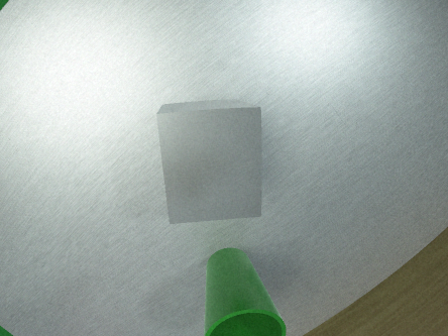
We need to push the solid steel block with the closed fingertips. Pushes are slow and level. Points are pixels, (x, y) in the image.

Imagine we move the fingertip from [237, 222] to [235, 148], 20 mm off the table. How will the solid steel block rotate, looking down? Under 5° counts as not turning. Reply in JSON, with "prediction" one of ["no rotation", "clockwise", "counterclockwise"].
{"prediction": "counterclockwise"}
